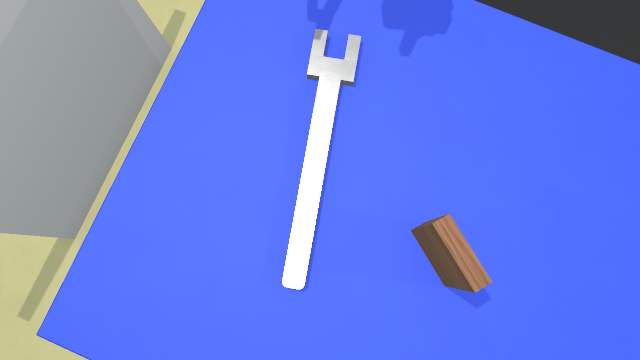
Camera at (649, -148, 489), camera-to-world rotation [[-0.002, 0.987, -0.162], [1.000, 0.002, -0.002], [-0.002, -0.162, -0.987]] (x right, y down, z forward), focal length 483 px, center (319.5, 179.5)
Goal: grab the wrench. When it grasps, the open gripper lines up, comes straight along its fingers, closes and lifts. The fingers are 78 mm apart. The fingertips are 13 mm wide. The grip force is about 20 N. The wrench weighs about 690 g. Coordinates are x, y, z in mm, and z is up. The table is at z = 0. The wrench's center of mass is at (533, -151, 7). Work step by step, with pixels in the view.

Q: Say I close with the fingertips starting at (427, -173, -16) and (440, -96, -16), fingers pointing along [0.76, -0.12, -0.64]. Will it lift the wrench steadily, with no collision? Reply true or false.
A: Open fingertips: (299, 56) and (368, 66)
Their height above the table: -16 mm
Way in: a finger hits the table at (295, 24).
Answer: false
